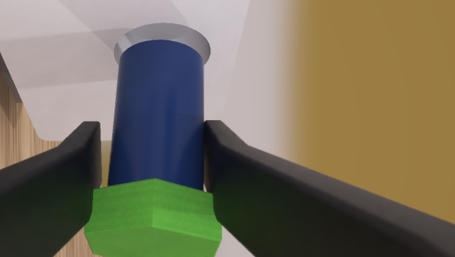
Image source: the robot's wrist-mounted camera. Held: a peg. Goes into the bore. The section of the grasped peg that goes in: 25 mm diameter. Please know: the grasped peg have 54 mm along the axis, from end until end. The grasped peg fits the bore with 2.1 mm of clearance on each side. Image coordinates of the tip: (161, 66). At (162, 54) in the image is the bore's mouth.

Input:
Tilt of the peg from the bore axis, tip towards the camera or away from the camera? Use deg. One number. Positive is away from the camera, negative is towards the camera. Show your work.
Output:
If it were straight, the peg would be seen about 55° from end-on
It's seen about 55° from end-on
Its tail end leans 55 - 55 = 0°
Answer: 0

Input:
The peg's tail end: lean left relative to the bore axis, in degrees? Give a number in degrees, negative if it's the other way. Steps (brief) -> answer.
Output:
Tip at (161, 66)
50 mm back along its center line: (153, 232)
If it were straight, that would be at (164, 232)
The difference has a component of 11.3 px left
At about 4.02 px/mm, that's 11.3 / 4.02 = 2.8 mm
Its tail end leans asin(2.8 / 50) = 3° that way, so its tip points right
Answer: 3
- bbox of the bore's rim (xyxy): [113, 23, 210, 80]
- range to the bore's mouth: 15.5 cm
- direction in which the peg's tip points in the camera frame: [0.05, -0.89, 0.46]
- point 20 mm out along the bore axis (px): (163, 111)
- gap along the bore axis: 5.3 mm
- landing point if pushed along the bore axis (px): (161, 51)
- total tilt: 3°
